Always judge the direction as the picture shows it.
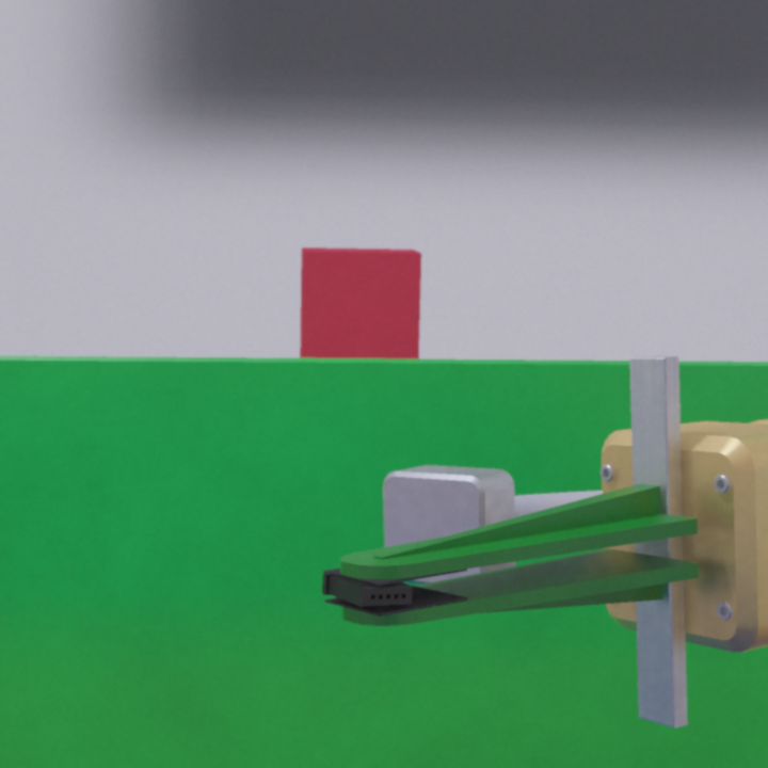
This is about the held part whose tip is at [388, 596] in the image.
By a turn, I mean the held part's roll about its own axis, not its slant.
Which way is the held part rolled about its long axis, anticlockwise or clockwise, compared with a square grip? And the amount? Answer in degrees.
Clockwise, 5.5°
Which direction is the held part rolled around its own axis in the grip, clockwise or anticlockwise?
Clockwise
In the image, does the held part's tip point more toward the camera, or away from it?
Toward
